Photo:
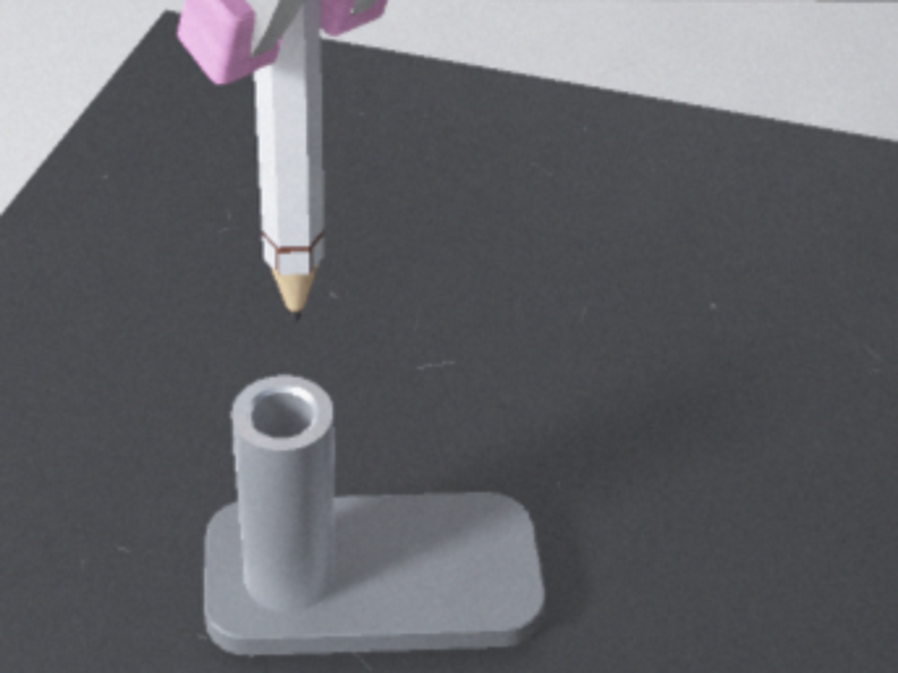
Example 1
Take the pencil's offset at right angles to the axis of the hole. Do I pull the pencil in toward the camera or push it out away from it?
Pull it in toward the camera, 15.1 mm.
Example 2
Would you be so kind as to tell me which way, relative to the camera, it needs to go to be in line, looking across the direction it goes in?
Toward the camera
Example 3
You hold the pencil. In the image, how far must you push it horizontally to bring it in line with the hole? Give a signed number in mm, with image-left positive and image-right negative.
+3.0 mm
